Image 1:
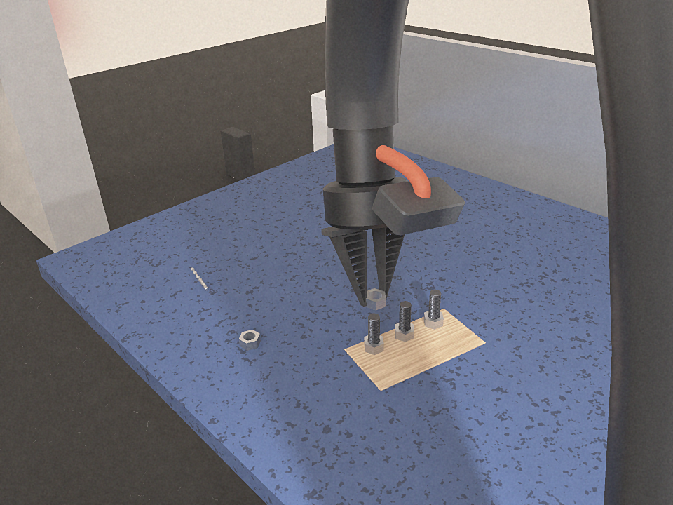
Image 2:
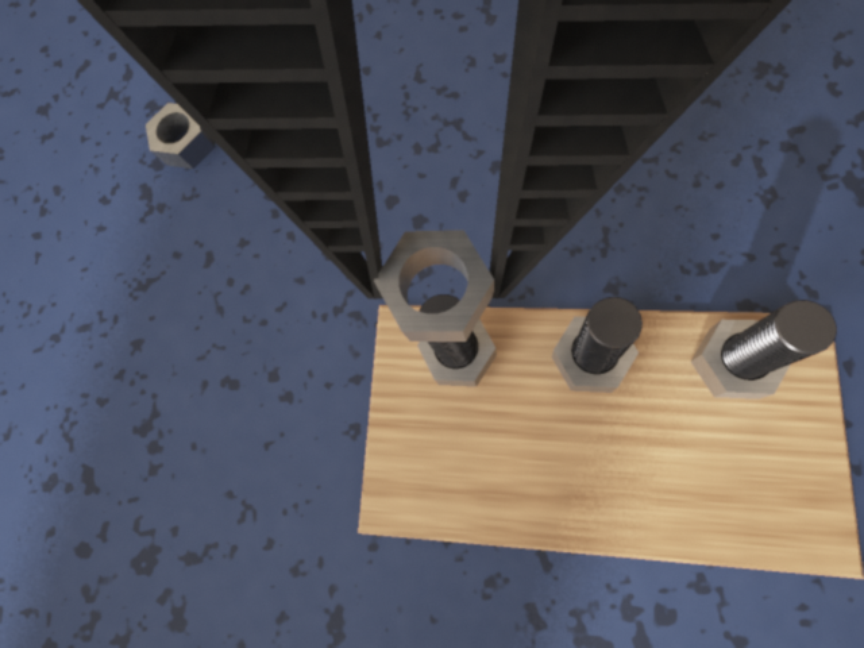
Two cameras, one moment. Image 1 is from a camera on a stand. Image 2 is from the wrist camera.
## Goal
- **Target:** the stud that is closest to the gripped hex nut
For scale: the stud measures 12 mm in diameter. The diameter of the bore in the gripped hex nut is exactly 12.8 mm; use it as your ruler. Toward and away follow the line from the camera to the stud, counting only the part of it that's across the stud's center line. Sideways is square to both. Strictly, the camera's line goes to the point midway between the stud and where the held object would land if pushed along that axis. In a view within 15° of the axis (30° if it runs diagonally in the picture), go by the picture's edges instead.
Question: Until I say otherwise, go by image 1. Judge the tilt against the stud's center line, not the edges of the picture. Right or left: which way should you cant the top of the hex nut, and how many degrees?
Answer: Left, 3.1 degrees
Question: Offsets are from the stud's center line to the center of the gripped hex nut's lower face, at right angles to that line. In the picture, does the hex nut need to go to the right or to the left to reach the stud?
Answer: It needs to go to the left.
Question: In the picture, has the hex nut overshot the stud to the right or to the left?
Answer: It has overshot to the right.
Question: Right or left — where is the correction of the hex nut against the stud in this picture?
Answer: Left
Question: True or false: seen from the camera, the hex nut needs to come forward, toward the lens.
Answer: True
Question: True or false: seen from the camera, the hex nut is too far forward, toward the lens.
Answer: False
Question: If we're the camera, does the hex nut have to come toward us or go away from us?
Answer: toward us
